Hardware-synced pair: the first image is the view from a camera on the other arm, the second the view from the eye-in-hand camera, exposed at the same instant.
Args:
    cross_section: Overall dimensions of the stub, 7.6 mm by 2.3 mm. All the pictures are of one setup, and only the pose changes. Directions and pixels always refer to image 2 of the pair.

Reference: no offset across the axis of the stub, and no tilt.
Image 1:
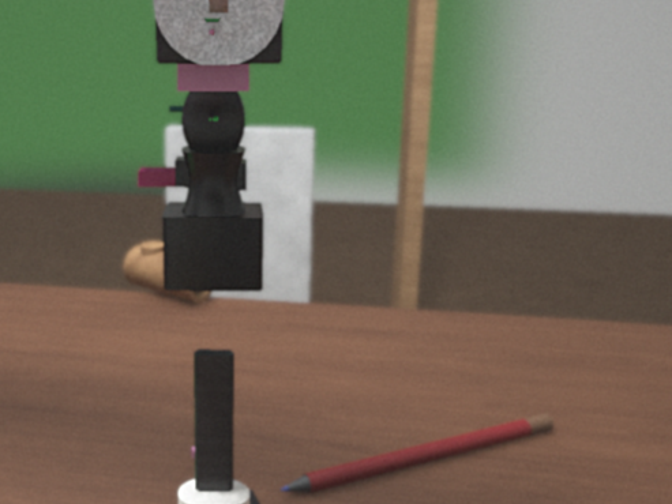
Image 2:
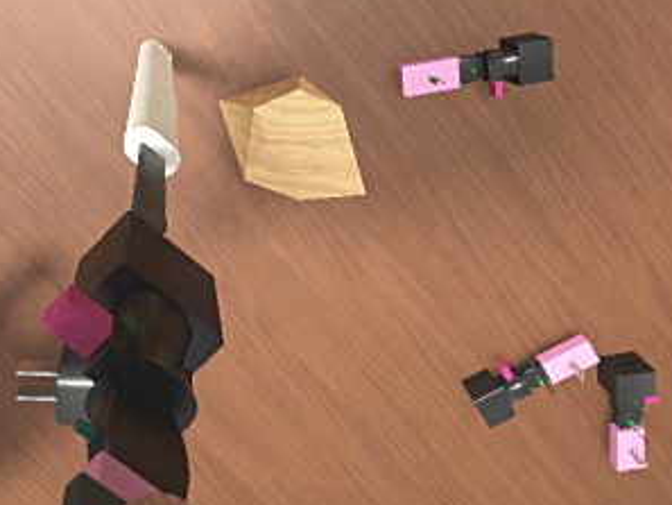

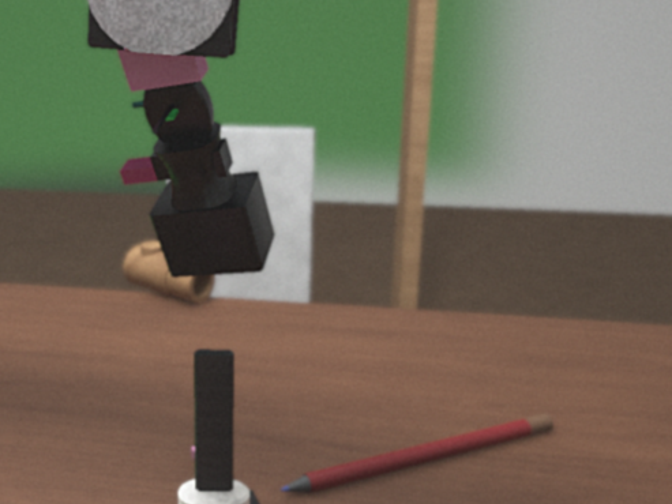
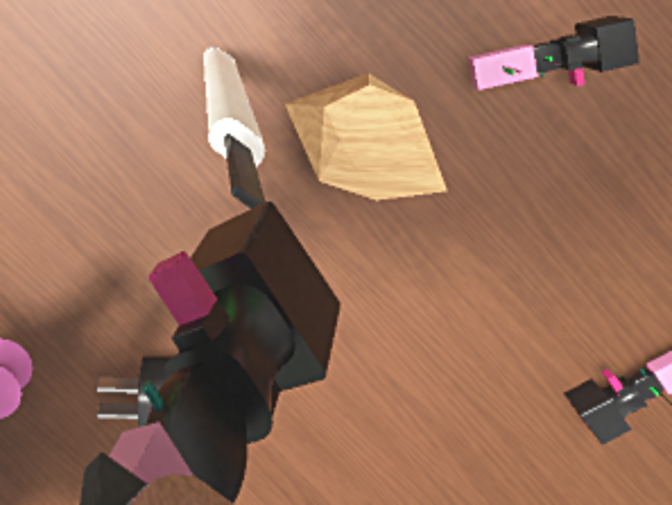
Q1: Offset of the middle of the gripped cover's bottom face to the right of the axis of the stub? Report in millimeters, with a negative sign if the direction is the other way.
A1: 1
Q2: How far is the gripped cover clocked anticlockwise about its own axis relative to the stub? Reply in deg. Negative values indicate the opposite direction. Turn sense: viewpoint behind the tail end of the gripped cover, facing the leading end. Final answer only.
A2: -16
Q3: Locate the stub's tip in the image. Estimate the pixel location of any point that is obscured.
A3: [249, 202]

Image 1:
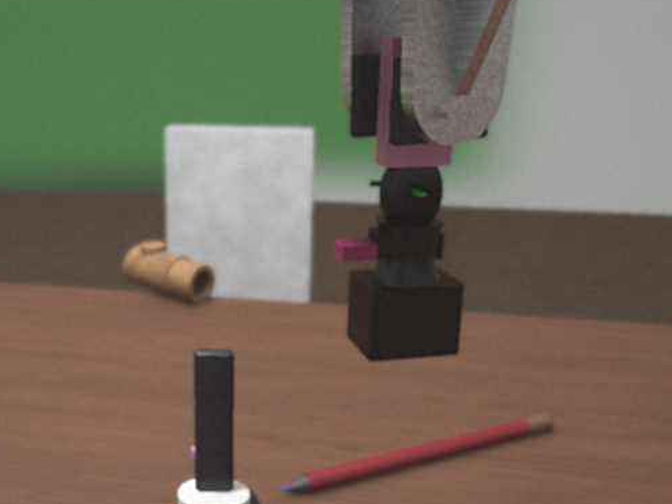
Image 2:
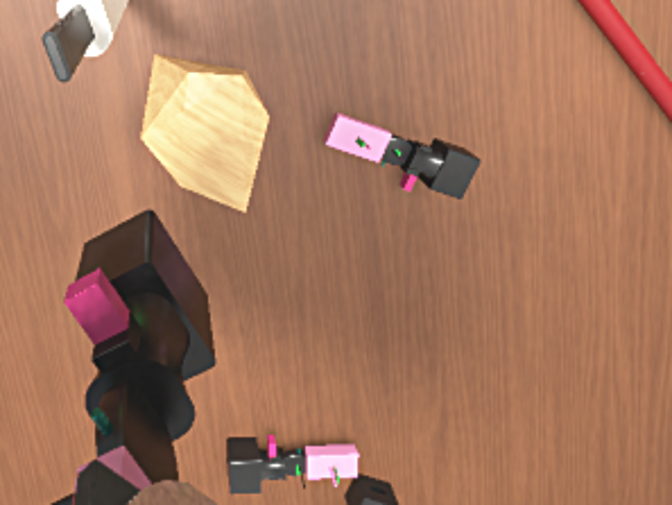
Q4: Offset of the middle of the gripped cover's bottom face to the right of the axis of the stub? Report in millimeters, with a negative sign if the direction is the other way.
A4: 20
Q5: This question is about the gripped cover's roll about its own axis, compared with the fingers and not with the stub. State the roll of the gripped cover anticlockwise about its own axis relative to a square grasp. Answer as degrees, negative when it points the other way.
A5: -18
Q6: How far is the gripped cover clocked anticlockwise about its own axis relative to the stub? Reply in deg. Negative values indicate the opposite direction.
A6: 12
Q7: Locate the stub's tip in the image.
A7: [56, 58]

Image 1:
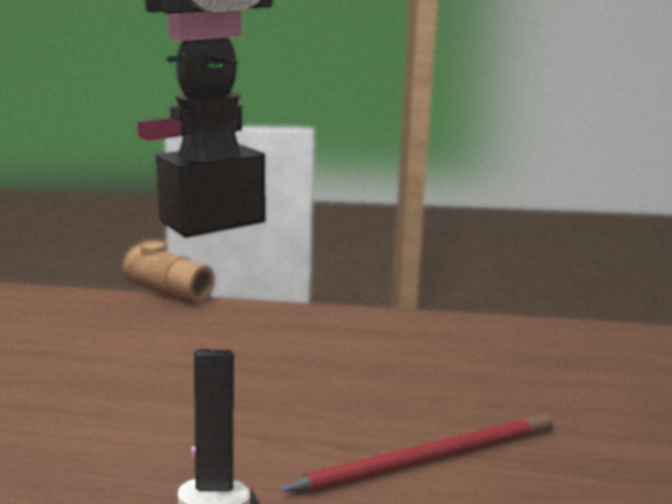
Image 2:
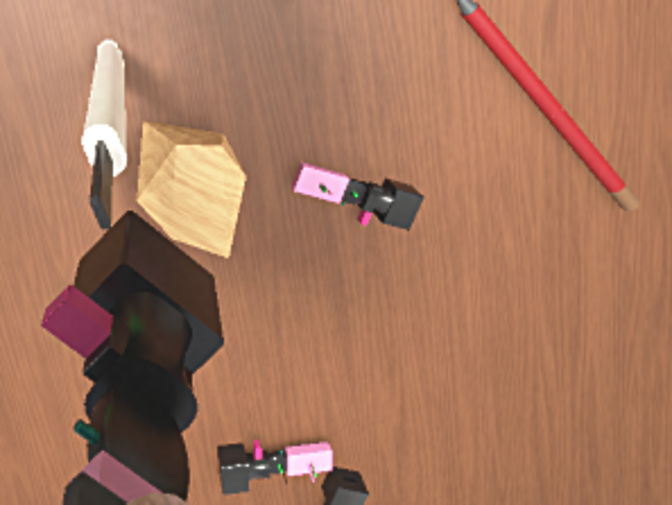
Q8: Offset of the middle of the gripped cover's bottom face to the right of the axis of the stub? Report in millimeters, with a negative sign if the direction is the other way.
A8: 8
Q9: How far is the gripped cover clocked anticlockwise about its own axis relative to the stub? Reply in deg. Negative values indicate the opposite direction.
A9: 29
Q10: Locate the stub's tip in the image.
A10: [100, 214]
